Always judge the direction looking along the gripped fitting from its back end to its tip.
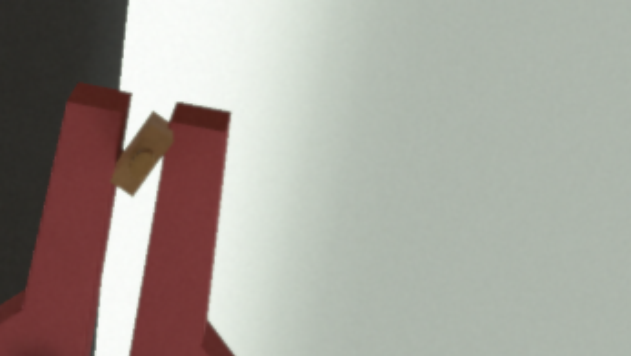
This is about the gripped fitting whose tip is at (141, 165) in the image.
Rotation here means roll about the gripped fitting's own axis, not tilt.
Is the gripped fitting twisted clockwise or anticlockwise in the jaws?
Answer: anticlockwise
